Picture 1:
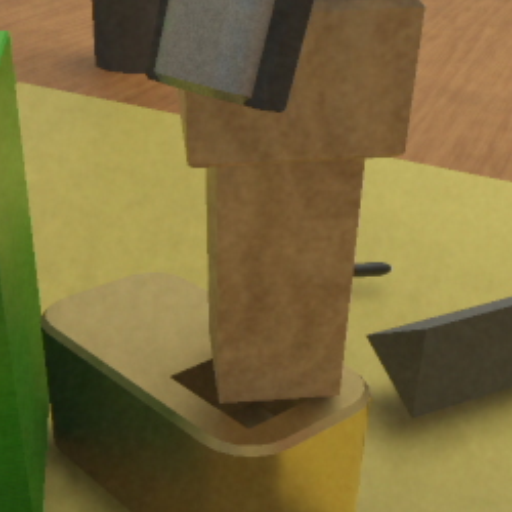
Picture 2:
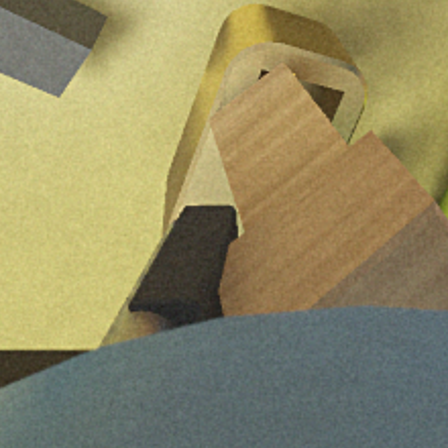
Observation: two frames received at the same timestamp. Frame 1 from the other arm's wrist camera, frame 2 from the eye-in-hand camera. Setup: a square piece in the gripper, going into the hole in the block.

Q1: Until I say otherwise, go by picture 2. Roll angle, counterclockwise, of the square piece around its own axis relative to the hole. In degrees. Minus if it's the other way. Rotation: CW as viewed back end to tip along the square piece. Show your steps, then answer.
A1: Across its tip, its midline runs from (237, 146) to (304, 93)
Matched to the hole, that would run from (257, 156) to (285, 81)
So it's rolled about 35° clockwise
Answer: -35
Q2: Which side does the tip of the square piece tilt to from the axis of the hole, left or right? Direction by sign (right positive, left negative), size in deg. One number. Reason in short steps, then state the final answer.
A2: Tip at (271, 119)
50 mm back along its center line: (336, 235)
If it were straight, that would be at (305, 251)
The difference has a component of 34.7 px right
At about 5.4 px/mm, that's 34.7 / 5.4 = 6.4 mm
Its back end leans asin(6.4 / 50) = 7° that way, so its tip points left
Answer: -7
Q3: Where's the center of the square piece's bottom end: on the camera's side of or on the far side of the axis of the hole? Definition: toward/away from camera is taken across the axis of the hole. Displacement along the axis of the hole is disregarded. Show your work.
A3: Picture 2: tip at (271, 119), hole at (288, 119)
Picture 1: tip at (271, 364), hole at (252, 380)
Let g be the gap along the axis, d the offset away from picture 2's camera, and s the offset to the right in picture 2
s ≈ -4.4 mm
In picture 2 it looks -1.6 mm out along the axis: 0.51 g + 0.86 d + 0.02 s = -1.6
In picture 1 it looks 3.6 mm out along the axis: 0.85 g + 0.11 d - 0.52 s = 3.6
Solving: g = 1.9 mm, d = -2.9 mm
Answer: Camera's side
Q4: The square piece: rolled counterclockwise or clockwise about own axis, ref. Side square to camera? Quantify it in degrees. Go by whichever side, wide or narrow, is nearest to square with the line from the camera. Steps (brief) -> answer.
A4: Across its tip, its midline runs from (237, 146) to (304, 93)
Square to the camera, that would run from (233, 141) to (308, 98)
So it's rolled about 9° counterclockwise
Answer: Counterclockwise, 9°
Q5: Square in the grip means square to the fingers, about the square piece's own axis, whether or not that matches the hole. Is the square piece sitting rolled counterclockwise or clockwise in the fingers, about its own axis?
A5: Counterclockwise
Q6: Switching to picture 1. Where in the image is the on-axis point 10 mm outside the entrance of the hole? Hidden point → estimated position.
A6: (254, 338)
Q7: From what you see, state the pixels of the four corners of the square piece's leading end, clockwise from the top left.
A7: (212, 335), (315, 328), (335, 395), (222, 403)
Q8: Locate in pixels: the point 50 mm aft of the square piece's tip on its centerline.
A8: (280, 135)
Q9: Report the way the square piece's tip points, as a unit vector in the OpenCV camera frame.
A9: [0.02, 0.75, 0.66]
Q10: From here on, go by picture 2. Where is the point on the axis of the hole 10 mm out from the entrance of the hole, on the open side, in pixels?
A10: (294, 138)
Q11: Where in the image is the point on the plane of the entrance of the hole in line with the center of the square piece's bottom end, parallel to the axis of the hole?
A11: (270, 115)
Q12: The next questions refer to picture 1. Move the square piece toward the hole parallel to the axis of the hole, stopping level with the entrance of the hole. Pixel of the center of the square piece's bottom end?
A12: (270, 372)
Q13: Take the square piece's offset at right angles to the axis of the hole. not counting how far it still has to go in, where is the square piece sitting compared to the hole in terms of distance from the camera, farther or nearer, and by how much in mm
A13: farther, 3.8 mm
